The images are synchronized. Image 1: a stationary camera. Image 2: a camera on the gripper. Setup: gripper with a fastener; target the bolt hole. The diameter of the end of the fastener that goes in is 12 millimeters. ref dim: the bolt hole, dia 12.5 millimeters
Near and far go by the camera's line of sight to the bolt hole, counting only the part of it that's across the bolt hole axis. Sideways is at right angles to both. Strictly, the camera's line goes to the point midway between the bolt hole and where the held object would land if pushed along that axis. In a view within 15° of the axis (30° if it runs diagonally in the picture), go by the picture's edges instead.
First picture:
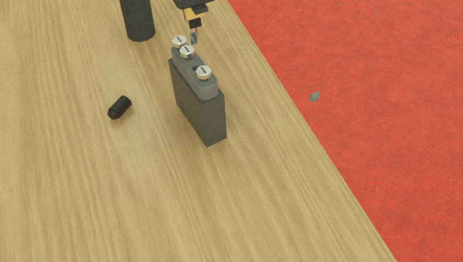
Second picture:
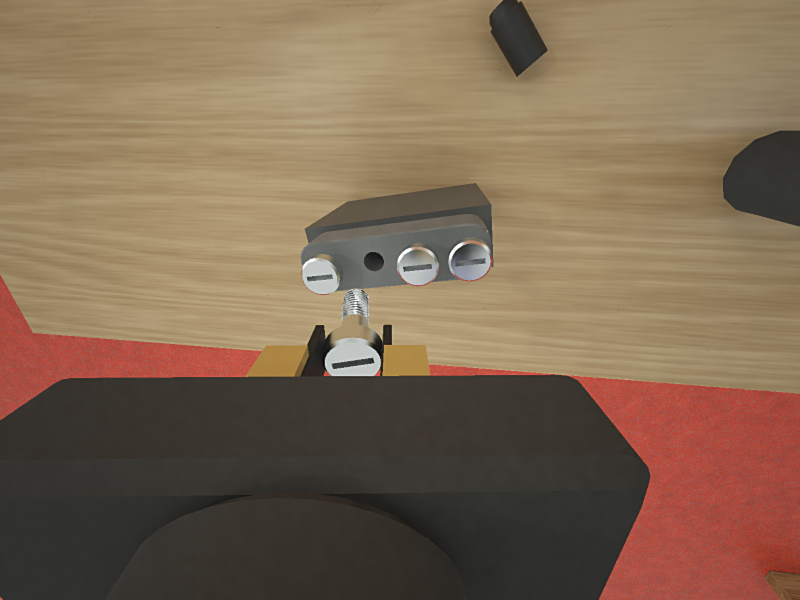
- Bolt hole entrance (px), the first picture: [196, 68]
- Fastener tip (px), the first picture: [193, 43]
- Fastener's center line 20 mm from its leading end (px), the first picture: [193, 30]
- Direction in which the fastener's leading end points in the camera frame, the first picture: [-0.04, 0.79, 0.61]
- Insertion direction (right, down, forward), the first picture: [0.03, 0.62, 0.78]
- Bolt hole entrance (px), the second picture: [373, 261]
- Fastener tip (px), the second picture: [356, 298]
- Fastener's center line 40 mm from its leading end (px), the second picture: [353, 357]
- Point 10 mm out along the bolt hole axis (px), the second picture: [370, 267]
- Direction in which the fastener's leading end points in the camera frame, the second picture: [-0.08, -0.56, 0.82]
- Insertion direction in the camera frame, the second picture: [0.12, -0.43, 0.89]
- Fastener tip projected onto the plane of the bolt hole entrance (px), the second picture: [375, 263]
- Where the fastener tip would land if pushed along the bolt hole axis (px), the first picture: [196, 67]
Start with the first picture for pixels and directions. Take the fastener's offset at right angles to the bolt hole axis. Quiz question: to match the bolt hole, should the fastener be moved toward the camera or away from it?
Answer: Toward it
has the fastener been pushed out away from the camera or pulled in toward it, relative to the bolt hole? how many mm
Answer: pushed out away from the camera, 1.3 mm
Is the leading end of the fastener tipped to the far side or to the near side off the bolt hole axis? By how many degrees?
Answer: Near side, 13°
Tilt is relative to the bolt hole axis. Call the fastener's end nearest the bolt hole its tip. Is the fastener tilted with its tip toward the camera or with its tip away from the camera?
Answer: It's tilted 13° with its tip toward the camera.
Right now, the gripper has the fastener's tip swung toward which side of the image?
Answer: Left
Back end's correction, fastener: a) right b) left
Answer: b
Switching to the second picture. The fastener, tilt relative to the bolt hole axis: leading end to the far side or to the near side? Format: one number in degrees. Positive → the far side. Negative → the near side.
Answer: -2
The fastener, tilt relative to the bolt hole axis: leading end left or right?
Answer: Left
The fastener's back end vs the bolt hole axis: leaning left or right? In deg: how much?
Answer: Right, 14°
